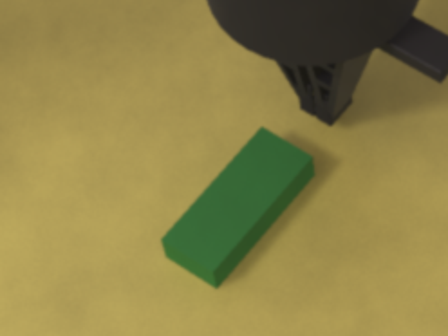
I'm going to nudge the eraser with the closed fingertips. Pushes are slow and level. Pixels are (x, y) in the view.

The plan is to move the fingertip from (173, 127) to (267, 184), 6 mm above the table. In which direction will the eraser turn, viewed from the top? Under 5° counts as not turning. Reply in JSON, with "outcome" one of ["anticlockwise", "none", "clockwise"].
{"outcome": "clockwise"}

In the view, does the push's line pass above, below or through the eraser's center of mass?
Above it

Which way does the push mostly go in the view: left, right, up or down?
right
